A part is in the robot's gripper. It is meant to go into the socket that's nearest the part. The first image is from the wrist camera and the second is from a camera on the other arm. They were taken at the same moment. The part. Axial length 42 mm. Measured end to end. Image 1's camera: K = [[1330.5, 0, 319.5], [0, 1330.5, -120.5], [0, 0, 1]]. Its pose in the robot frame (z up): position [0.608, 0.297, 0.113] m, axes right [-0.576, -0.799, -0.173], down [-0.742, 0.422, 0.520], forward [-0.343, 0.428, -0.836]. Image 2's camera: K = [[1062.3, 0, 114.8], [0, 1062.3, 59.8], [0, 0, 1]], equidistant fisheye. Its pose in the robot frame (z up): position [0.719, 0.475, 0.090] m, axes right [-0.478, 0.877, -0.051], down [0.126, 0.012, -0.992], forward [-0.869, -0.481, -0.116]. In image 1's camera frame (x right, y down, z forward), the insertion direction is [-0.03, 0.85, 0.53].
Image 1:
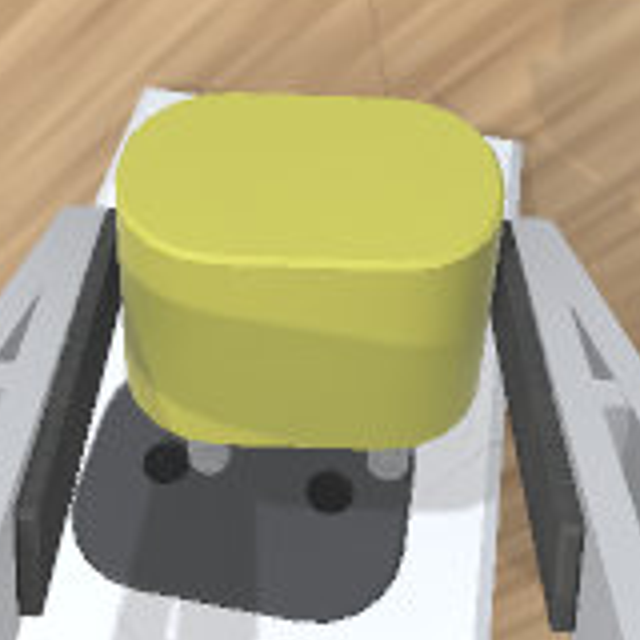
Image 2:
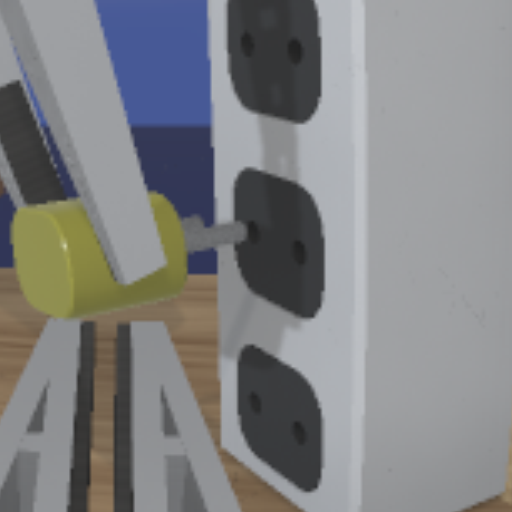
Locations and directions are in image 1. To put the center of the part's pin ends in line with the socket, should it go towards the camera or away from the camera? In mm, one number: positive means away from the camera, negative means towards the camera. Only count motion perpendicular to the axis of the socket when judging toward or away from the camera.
5

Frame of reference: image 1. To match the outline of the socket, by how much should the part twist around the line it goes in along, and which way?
Clockwise, 9°.

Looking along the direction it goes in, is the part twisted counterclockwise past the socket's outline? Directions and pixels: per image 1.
Yes.
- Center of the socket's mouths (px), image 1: (247, 477)
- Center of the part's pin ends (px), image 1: (298, 461)
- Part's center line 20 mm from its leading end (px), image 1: (303, 334)
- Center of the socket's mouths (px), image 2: (275, 242)
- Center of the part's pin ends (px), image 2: (221, 227)
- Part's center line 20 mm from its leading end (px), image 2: (137, 244)
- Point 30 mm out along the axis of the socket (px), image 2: (150, 266)
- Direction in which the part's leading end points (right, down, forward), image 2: [0.91, -0.11, 0.39]
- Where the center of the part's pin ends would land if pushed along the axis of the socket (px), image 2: (259, 220)
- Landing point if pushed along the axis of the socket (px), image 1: (296, 515)

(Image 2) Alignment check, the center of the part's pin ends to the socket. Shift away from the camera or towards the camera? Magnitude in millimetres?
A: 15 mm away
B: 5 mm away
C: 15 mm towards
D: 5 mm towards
D
